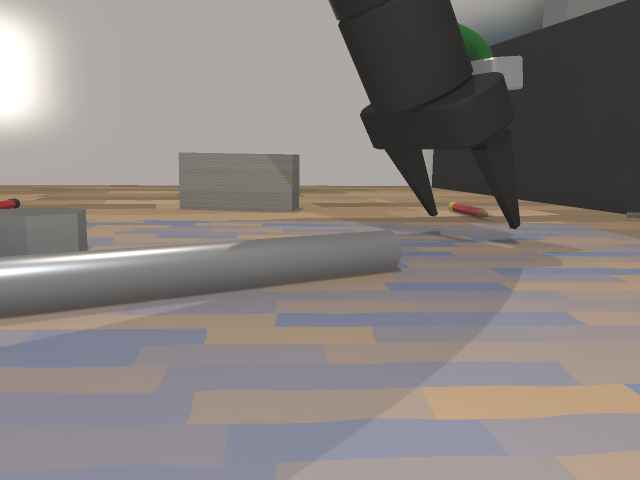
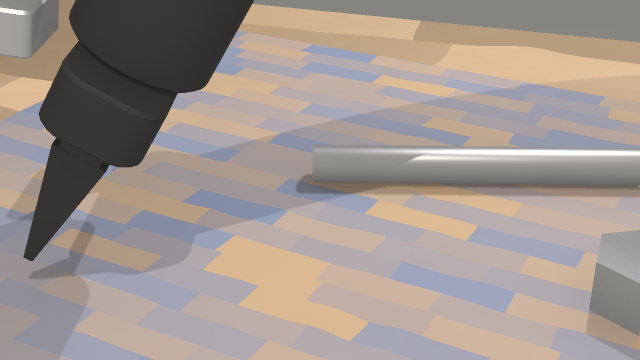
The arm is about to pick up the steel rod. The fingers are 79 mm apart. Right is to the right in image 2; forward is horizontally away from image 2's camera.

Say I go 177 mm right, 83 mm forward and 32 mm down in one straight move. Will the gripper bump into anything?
Yes.
